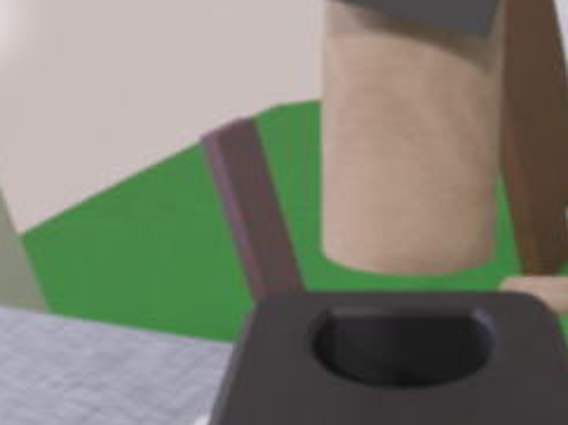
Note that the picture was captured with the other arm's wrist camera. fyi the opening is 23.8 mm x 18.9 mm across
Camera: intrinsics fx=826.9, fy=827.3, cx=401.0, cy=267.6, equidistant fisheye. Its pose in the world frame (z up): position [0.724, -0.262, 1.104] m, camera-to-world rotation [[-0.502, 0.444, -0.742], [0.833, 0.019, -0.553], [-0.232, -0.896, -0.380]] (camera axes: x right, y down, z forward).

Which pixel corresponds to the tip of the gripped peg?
x=408, y=247
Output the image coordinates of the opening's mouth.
x=403, y=335
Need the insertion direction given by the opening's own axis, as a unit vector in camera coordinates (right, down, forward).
[0.00, 0.91, 0.42]
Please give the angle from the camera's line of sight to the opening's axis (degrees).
60.5
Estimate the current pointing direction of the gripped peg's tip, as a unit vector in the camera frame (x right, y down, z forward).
[-0.02, 0.95, 0.31]
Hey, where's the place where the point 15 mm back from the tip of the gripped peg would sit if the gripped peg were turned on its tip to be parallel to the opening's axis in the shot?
x=409, y=139
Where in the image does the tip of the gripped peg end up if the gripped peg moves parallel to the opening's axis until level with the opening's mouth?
x=408, y=306
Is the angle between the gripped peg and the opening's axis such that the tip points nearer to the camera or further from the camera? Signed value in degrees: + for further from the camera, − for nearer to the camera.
-6.5
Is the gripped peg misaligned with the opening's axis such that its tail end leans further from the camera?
yes
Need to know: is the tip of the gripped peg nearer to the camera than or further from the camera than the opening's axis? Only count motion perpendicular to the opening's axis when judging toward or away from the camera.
further
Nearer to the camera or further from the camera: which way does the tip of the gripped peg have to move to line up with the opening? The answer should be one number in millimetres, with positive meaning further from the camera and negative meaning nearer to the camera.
-8.1
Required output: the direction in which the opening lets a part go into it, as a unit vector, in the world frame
[0.09, -0.21, -0.97]
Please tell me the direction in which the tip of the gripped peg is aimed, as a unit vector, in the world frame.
[0.20, -0.17, -0.97]
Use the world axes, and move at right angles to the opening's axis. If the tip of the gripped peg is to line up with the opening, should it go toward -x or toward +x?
+x
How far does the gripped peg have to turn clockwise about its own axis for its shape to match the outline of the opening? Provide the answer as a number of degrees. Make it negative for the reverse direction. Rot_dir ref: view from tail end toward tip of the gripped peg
-24.2
